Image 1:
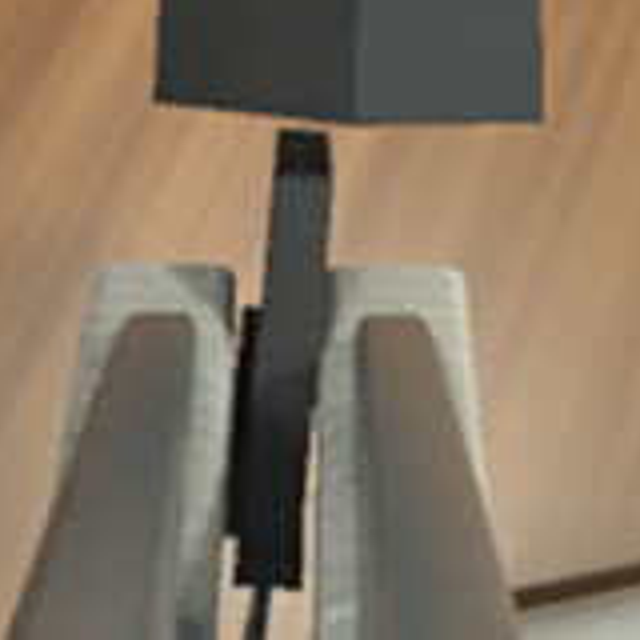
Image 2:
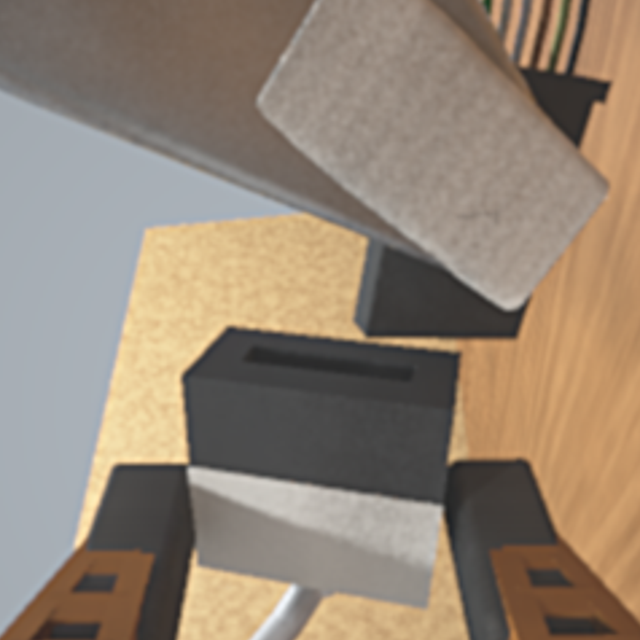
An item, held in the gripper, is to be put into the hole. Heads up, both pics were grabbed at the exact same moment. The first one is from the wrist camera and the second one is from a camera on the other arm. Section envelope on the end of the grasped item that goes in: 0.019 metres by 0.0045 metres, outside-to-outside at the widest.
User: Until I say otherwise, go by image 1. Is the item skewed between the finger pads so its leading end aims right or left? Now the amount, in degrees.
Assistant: right, 3 degrees

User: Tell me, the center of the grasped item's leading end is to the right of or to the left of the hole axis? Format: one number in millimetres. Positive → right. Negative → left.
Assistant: -2

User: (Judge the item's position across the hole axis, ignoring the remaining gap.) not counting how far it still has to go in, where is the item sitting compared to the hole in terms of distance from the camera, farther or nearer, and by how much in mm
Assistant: farther, 12 mm

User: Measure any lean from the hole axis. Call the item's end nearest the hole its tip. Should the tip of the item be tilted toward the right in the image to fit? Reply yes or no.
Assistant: no

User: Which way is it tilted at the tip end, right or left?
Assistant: right

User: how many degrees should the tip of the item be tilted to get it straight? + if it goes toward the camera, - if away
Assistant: -6°

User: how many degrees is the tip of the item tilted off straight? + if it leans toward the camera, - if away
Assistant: +6°

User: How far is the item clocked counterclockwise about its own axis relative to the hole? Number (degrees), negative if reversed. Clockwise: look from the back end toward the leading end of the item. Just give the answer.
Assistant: 30

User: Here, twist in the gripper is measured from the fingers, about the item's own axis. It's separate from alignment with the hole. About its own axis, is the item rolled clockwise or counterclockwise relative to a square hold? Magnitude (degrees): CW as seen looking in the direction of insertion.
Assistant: 0 degrees
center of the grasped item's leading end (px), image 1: (303, 150)
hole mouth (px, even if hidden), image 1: (334, 112)
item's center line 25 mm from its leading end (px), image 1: (272, 496)
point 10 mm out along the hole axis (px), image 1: (330, 264)
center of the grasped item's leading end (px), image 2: (436, 331)
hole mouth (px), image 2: (327, 362)
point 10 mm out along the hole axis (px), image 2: (330, 276)
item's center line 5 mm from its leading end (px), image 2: (446, 290)
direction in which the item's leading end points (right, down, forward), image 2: [-0.15, 0.85, 0.50]
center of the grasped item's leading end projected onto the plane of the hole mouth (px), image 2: (432, 359)
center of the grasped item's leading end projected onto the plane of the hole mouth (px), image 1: (305, 104)
